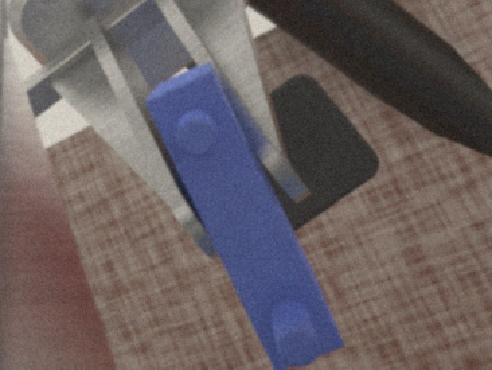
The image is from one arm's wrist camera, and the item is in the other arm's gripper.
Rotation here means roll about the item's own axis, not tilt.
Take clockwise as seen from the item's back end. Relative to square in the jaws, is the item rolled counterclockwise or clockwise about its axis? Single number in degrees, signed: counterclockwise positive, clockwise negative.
11

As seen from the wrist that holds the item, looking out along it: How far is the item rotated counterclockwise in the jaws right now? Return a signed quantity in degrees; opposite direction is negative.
11

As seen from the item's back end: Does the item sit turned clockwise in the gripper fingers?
No

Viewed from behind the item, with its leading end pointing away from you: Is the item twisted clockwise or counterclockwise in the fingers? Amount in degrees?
Counterclockwise, 11 degrees
